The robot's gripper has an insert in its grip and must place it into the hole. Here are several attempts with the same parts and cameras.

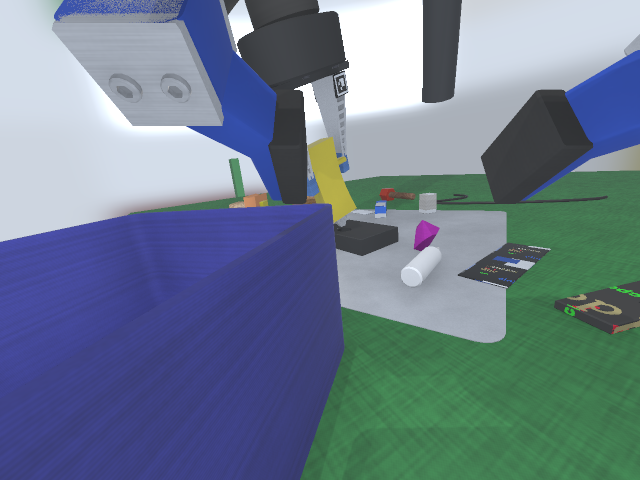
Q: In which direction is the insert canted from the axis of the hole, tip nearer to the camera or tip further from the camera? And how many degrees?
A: 13.7 degrees further

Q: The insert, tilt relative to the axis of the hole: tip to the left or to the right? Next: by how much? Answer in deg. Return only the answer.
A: 14.5 degrees right

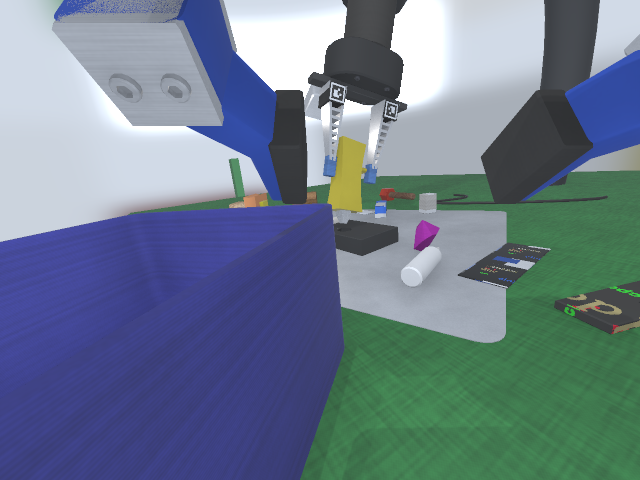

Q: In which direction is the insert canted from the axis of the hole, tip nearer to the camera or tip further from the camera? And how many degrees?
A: 17.7 degrees nearer

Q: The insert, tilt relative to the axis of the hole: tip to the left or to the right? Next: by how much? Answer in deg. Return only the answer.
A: 7.7 degrees left

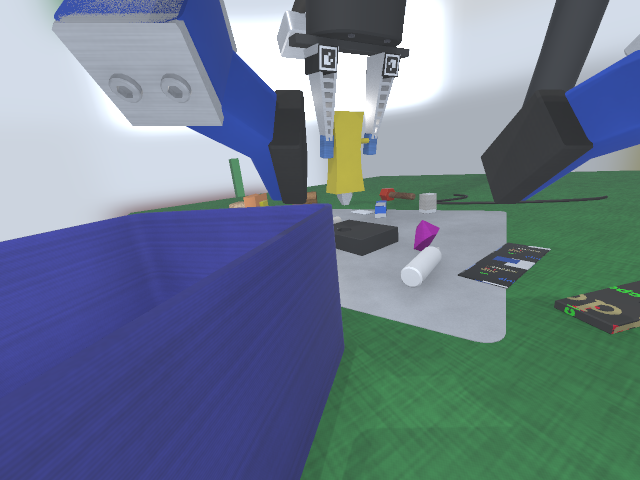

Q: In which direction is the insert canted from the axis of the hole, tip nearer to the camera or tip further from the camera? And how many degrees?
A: 0.7 degrees further

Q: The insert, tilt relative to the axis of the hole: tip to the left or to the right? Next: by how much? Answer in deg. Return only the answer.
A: 2.5 degrees left

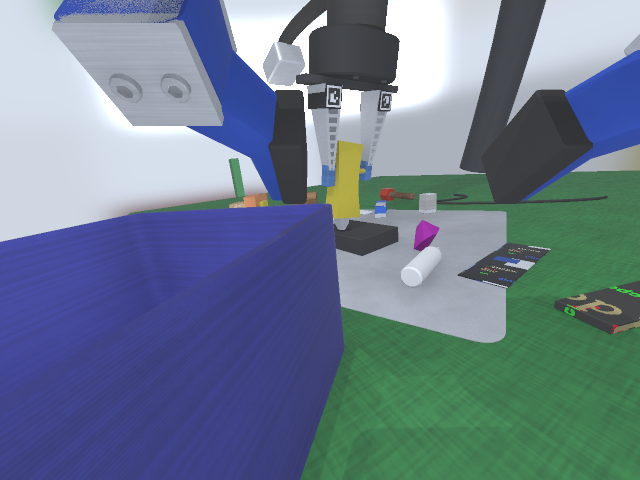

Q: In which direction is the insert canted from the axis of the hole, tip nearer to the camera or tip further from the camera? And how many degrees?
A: 5.9 degrees nearer

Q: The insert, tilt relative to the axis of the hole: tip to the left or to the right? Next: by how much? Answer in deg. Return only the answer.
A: 6.3 degrees left
